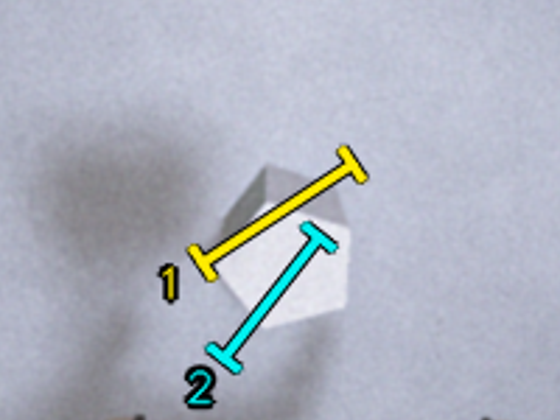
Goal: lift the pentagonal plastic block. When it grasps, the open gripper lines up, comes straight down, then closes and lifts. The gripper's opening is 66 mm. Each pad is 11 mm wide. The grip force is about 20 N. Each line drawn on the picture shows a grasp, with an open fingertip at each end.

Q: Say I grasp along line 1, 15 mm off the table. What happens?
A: It's held firmly, and lifts cleanly.
